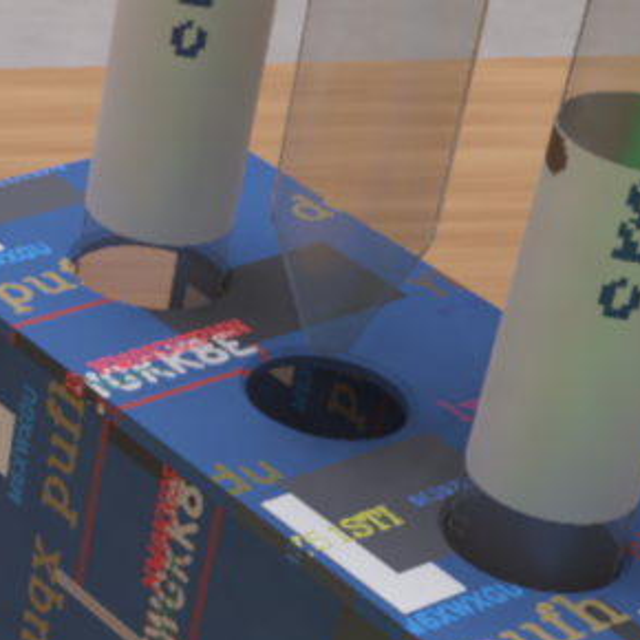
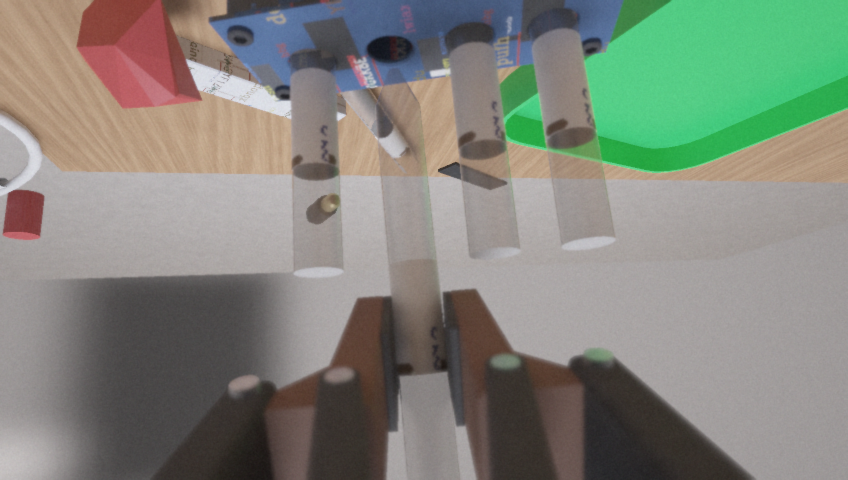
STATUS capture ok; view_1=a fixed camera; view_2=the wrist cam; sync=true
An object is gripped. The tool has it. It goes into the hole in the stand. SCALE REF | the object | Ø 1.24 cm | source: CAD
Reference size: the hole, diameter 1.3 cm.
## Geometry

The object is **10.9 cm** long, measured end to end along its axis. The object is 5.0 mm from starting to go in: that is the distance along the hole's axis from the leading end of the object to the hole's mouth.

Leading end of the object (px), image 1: (327,344)
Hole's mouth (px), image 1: (328,391)
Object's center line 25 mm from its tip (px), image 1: (387,52)
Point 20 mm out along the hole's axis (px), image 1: (379,165)
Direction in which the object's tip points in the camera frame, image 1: [-0.04, 0.80, 0.60]
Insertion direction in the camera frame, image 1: [-0.07, 0.82, 0.57]
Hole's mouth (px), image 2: (390,51)
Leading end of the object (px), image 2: (394,71)
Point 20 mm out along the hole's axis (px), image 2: (394,116)
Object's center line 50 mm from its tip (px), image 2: (411,246)
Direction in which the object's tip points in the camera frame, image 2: [-0.10, -0.97, 0.21]
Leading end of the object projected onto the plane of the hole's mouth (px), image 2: (392,55)
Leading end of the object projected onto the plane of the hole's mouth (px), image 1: (315,399)
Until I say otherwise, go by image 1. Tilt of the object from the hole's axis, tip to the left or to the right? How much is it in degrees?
Right, 0.8°
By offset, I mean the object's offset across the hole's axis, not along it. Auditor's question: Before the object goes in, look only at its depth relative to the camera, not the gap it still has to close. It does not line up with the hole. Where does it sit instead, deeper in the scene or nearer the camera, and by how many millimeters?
Nearer the camera, 1.6 mm
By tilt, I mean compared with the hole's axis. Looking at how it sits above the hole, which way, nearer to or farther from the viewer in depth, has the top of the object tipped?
Toward the viewer
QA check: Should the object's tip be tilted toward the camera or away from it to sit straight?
The tip should be tilted 2.4° toward the camera.
